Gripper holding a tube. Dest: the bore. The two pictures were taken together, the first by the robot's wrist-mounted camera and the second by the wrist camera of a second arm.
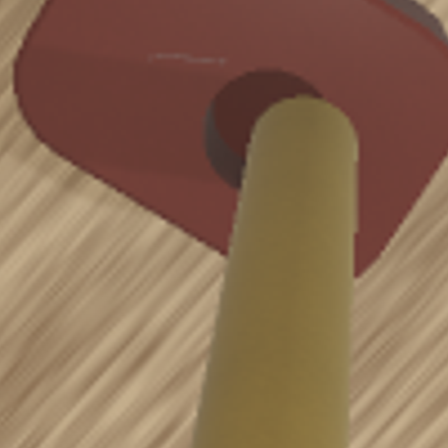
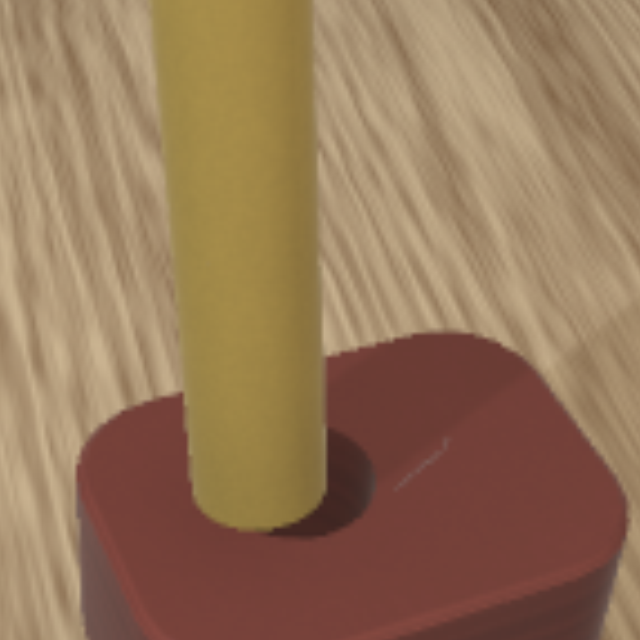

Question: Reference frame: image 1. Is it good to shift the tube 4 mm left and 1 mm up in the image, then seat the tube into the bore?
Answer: No. Swing the tube's rear end 6.4° up in the image, pivoting on its tip. Then make that move, and guide it straight in.
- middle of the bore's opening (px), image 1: (268, 134)
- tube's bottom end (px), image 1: (303, 148)
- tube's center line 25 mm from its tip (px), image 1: (294, 231)
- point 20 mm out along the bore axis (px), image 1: (261, 176)
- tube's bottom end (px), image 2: (259, 483)
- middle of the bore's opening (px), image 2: (294, 478)
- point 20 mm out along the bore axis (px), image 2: (306, 307)
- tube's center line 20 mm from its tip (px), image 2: (248, 297)
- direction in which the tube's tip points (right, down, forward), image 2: [-0.03, 0.80, 0.60]
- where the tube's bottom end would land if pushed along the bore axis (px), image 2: (259, 498)
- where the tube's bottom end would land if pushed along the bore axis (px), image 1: (304, 144)
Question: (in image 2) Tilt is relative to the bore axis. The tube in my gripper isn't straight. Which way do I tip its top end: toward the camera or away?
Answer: Toward the camera.
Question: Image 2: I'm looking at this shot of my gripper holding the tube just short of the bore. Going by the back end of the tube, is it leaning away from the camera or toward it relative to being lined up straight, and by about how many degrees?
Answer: Away from the camera, 4.3°
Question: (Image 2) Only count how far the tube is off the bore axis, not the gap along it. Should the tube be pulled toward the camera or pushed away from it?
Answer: pushed
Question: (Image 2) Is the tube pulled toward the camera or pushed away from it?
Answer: pulled
